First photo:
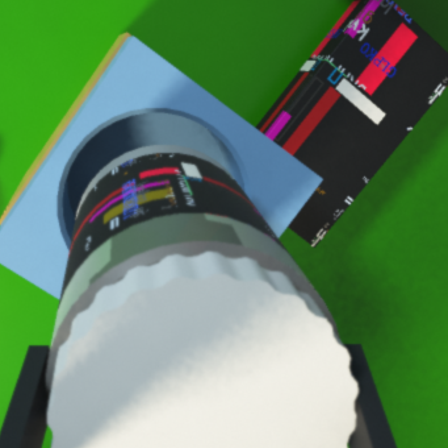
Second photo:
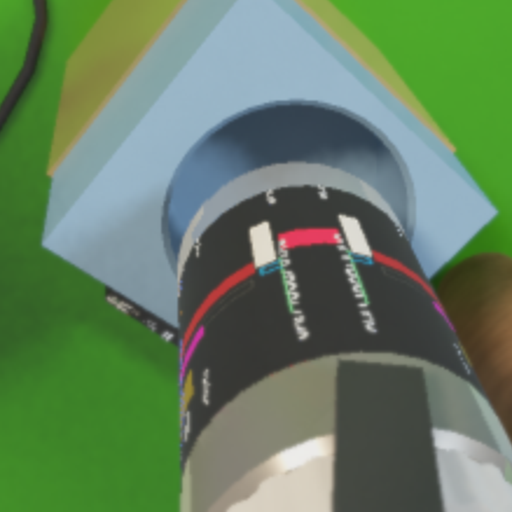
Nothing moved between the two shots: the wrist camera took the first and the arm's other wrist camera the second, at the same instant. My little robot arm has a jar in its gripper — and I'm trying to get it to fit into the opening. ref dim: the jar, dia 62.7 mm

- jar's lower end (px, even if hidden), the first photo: [163, 230]
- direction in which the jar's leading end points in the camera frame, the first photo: [-0.10, -0.31, 0.95]
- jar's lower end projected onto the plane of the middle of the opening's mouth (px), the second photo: [281, 229]
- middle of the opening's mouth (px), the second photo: [292, 227]
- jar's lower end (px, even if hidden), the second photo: [293, 269]
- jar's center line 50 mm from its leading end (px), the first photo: [175, 281]
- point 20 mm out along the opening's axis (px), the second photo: [303, 260]
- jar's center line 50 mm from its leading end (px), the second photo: [319, 373]
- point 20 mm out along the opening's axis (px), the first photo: [160, 219]
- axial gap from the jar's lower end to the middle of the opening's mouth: 23.8 mm
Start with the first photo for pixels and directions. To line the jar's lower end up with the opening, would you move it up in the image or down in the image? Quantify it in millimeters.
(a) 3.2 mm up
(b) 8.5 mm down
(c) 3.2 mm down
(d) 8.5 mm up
a
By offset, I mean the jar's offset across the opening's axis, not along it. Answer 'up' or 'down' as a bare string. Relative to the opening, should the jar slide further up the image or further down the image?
up
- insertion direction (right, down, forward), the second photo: [-0.20, -0.60, 0.77]
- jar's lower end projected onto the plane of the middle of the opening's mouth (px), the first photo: [158, 214]
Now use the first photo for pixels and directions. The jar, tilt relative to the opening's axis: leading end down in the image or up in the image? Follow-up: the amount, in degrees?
up, 2°
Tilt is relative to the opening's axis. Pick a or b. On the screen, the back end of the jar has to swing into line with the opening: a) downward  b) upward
b
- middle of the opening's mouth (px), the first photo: [156, 207]
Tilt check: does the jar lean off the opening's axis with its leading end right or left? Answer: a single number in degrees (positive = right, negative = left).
1
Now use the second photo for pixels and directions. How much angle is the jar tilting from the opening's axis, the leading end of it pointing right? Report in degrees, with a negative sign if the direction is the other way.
2
